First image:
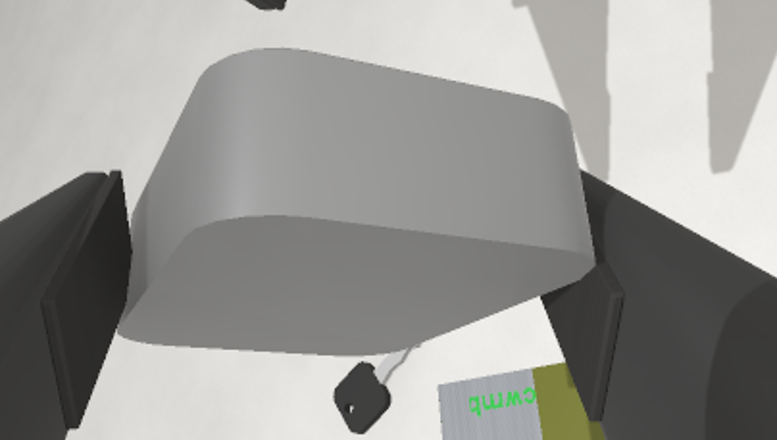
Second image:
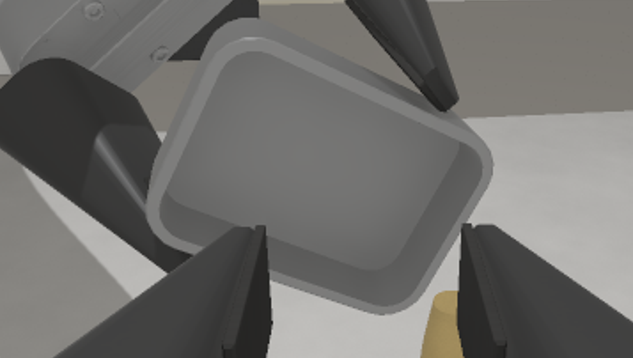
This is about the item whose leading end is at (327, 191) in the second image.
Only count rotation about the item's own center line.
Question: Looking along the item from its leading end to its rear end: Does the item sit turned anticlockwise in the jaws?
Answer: yes

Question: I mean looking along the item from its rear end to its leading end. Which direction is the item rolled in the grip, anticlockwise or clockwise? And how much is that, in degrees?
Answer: clockwise, 22°

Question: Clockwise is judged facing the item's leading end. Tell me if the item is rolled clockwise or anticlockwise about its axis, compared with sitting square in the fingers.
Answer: anticlockwise

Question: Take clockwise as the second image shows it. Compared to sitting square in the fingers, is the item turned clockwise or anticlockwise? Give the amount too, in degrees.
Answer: anticlockwise, 22°
